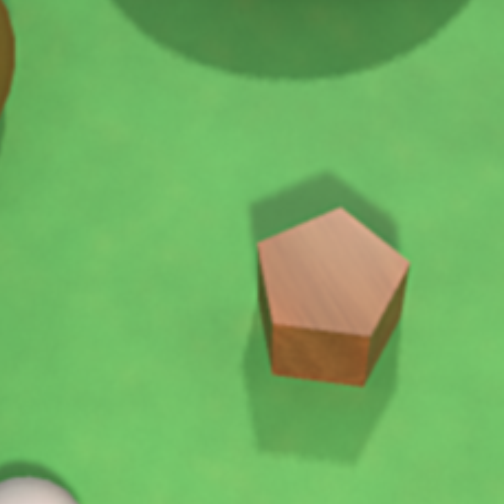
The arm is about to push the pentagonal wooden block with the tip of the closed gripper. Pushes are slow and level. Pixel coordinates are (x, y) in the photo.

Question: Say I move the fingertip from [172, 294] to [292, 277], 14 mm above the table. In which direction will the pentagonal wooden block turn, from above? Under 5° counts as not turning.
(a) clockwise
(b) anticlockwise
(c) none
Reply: a
